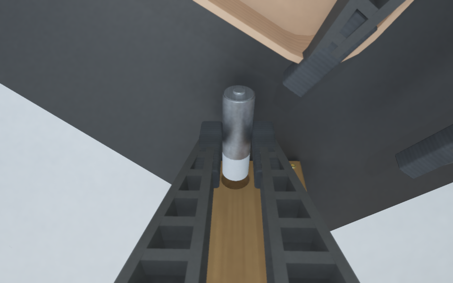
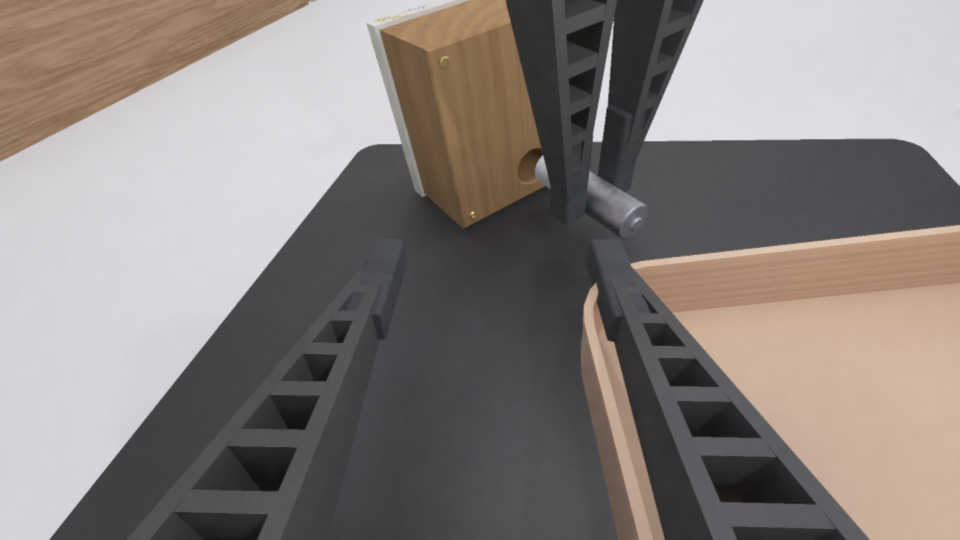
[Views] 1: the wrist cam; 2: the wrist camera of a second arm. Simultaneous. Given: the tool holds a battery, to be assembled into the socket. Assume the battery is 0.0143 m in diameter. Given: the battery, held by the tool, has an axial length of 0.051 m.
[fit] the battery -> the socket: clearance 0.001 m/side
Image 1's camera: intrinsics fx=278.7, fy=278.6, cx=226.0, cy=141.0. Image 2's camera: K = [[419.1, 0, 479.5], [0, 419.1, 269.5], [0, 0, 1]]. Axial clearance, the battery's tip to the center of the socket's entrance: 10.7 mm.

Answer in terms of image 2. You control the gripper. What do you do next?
Move the battery 3 mm toward the bottom of the picture and 3 mm to the far side. Then push it straight in.

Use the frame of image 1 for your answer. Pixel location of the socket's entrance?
(235, 177)

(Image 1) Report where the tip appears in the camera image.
(235, 171)

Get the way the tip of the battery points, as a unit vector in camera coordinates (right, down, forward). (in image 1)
[-0.01, 0.75, 0.66]

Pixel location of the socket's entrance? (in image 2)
(532, 166)

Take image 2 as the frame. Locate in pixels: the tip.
(547, 166)

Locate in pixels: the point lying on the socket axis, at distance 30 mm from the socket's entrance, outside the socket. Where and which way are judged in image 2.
(578, 194)

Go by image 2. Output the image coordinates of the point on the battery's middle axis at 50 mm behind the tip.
(634, 222)

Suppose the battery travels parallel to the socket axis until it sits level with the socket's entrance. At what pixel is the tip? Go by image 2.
(532, 157)

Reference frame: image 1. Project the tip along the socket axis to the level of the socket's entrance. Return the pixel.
(235, 183)

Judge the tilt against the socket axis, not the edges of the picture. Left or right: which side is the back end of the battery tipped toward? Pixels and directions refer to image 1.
Right

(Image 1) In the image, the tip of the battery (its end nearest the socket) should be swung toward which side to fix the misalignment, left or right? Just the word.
right
